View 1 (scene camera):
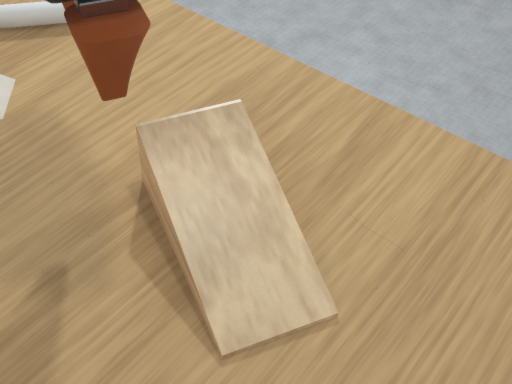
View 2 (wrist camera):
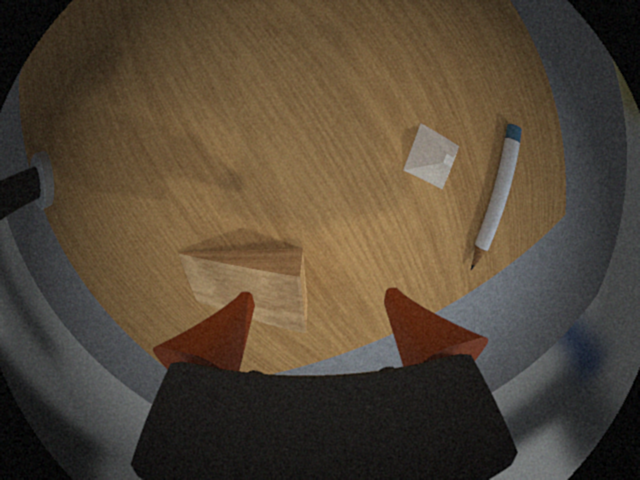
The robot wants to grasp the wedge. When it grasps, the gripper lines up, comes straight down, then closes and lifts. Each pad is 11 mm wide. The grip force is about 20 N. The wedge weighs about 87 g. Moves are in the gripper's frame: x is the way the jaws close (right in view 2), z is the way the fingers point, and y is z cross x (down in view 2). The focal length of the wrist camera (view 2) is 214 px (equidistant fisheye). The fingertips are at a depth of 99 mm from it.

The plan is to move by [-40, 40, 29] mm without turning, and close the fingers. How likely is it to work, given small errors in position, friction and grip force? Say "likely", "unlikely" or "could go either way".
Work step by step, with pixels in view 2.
Open fingertips: [222, 312] and [307, 315]
Their height above the table: 47 mm
Way in: clear.
Between the pads: nothing. They close 8 mm short of it.
Answer: unlikely

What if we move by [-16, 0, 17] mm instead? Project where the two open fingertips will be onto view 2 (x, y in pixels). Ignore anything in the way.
[234, 278] and [348, 277]

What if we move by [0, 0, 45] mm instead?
[269, 254] and [366, 251]
